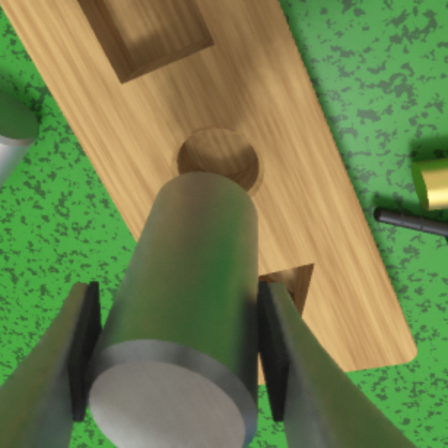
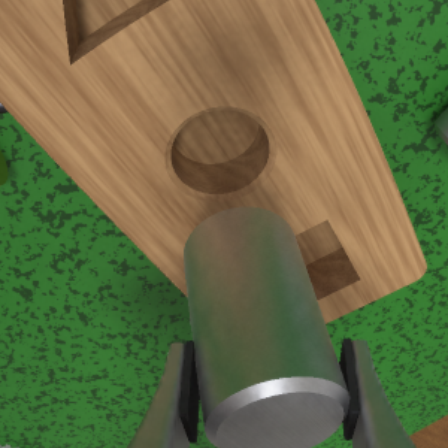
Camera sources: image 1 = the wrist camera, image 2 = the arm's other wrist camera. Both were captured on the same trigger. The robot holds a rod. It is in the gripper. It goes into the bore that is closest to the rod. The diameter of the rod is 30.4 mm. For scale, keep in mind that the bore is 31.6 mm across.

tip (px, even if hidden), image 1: (205, 214)
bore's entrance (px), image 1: (216, 168)
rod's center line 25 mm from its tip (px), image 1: (192, 279)
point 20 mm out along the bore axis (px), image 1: (211, 199)
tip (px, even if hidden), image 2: (239, 248)
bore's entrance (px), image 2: (221, 157)
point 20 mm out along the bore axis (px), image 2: (229, 192)
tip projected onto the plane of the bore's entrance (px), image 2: (222, 173)
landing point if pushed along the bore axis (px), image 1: (217, 153)

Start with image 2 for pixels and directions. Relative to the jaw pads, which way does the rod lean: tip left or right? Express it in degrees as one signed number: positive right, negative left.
-10

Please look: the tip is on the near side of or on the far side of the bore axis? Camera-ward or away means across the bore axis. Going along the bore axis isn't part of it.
far side

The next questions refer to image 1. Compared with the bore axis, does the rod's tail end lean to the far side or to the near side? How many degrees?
0°
